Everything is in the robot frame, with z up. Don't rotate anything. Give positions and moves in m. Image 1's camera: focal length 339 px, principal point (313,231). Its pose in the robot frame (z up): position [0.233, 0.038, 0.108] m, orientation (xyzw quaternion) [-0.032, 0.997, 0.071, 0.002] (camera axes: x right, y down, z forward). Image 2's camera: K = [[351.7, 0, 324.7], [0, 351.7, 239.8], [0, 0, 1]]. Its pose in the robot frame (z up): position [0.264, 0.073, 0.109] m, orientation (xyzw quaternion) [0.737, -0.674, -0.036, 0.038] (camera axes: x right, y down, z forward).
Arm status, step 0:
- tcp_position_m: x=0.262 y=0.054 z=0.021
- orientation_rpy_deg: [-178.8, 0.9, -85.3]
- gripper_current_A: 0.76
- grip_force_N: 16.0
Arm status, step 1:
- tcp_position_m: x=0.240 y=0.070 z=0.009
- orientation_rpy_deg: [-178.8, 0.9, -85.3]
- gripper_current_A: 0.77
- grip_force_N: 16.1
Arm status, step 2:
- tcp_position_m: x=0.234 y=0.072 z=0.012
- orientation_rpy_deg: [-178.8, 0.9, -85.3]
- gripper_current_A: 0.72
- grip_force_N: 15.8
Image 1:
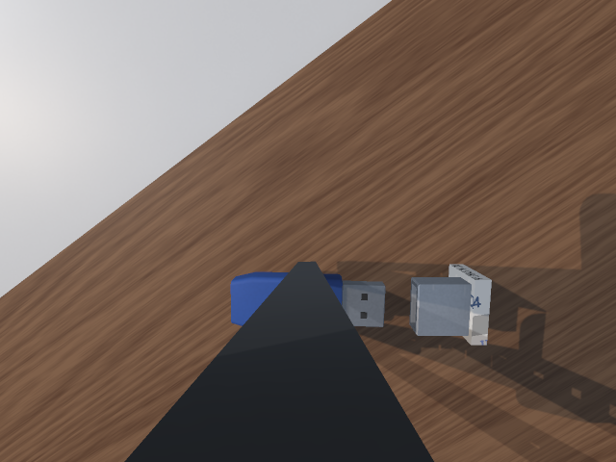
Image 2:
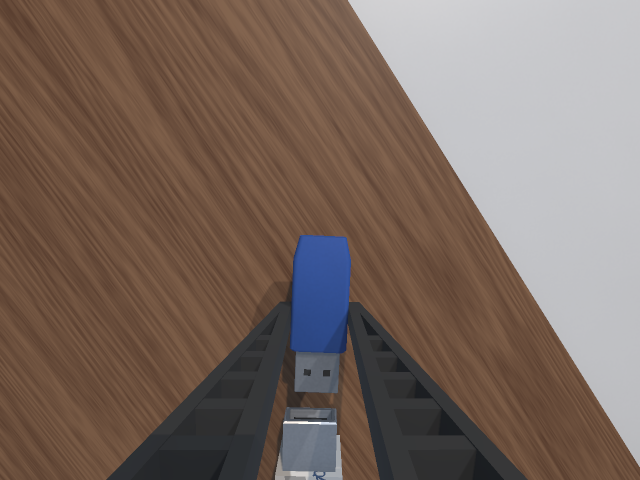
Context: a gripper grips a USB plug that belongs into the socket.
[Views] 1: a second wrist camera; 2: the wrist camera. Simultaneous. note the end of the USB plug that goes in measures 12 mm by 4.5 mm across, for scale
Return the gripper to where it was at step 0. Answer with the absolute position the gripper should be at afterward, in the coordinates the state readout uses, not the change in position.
x=0.262 y=0.054 z=0.021
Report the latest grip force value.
15.8 N
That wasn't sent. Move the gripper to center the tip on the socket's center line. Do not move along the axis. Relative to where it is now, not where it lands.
x=0.000 y=0.001 z=-0.003
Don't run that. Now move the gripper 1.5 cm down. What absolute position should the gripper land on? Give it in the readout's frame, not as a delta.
x=0.234 y=0.072 z=-0.003
